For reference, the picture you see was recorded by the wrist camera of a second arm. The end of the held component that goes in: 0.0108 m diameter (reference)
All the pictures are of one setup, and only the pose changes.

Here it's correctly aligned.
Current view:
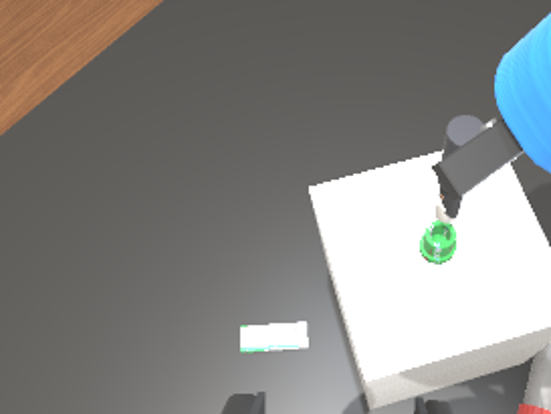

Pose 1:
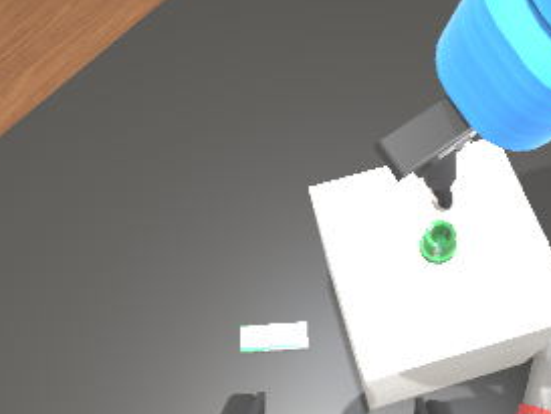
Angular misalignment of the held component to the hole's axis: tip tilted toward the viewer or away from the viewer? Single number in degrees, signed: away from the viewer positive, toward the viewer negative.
10

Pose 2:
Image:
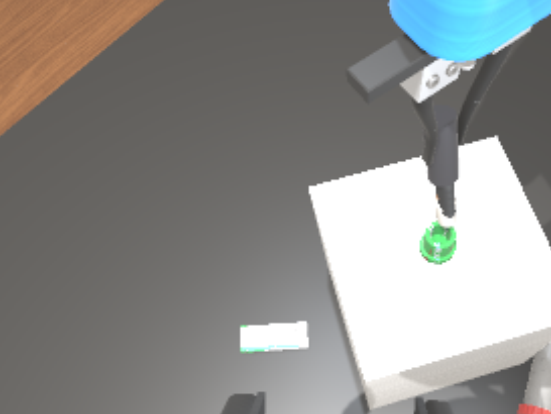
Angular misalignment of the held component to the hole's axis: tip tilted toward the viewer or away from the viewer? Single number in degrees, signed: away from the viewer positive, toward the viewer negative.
-10

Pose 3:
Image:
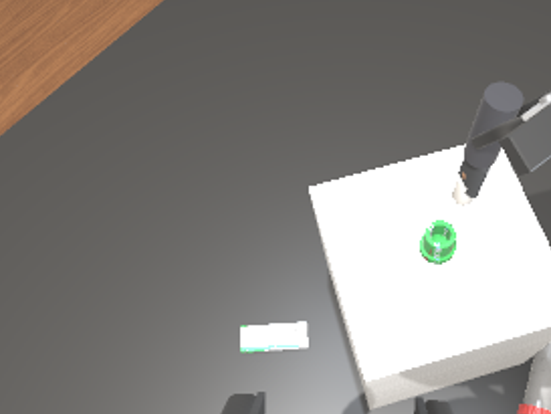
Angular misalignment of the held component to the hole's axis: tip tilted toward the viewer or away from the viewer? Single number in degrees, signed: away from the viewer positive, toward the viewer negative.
-5

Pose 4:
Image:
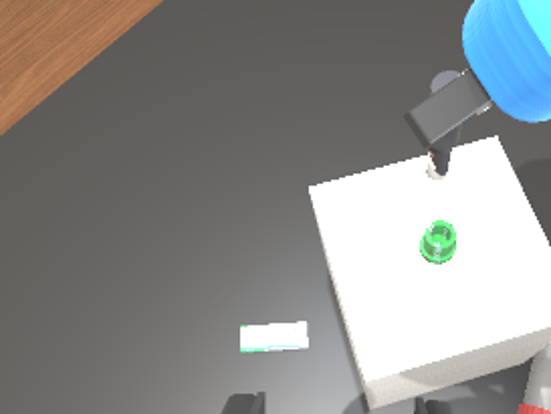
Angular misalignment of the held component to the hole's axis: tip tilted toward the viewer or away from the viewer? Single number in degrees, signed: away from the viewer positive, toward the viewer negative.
3

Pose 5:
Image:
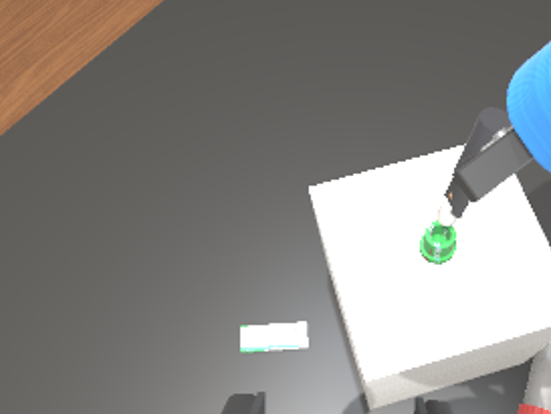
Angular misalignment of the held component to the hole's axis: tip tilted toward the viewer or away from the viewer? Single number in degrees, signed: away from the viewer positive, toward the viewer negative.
-13

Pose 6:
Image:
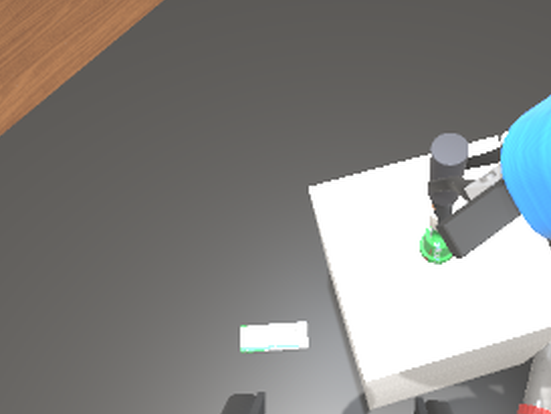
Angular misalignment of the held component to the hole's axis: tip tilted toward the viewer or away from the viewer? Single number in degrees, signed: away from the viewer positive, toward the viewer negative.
2

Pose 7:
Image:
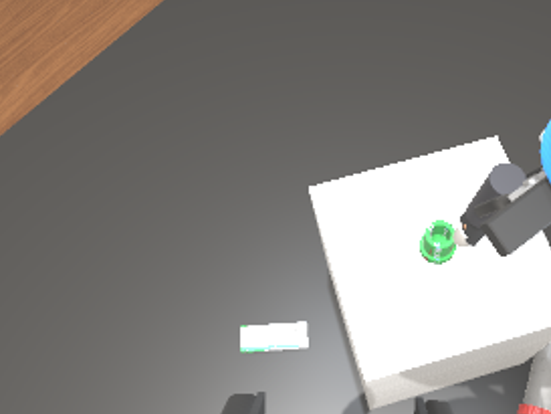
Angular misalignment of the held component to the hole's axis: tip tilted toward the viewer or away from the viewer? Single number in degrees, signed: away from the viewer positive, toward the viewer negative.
3
